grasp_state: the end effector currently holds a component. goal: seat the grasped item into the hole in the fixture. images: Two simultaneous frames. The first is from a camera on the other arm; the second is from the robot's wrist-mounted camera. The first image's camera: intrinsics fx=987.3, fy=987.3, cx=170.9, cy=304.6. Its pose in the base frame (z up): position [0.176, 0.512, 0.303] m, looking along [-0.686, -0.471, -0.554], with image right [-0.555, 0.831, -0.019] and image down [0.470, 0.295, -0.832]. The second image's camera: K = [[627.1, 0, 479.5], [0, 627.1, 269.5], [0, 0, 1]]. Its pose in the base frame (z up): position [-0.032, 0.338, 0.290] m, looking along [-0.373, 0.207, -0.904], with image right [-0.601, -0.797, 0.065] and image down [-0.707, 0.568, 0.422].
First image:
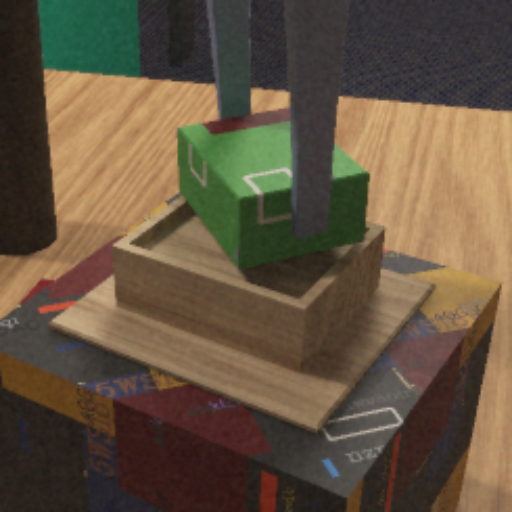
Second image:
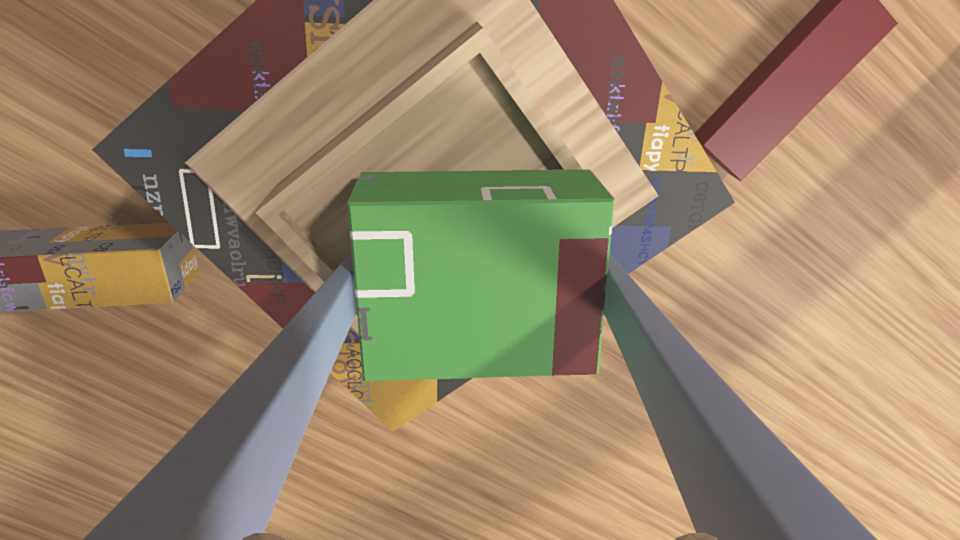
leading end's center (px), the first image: (267, 216)
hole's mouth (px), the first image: (250, 235)
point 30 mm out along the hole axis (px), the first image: (252, 153)
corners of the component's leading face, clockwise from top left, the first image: (181, 192), (290, 171), (361, 242), (239, 269)
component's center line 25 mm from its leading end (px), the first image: (268, 150)
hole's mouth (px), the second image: (441, 216)
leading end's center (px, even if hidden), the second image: (476, 252)
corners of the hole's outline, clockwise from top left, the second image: (277, 214), (480, 52), (598, 217), (409, 350)
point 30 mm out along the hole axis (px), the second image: (442, 265)
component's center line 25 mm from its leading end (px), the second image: (482, 294)
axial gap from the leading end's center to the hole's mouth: 0.9 mm
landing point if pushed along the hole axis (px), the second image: (476, 251)
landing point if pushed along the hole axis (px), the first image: (267, 218)

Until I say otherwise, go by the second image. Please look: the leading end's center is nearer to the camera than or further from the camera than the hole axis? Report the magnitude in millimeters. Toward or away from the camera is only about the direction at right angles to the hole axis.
further, 10.6 mm

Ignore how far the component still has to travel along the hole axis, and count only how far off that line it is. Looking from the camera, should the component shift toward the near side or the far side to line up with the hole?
Near side

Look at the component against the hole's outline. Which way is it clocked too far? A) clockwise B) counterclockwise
A

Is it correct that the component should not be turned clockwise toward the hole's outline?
Yes

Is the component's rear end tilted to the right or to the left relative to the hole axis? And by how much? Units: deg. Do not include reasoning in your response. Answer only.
left, 1 degree

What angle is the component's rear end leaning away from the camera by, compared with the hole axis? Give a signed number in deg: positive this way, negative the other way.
-1
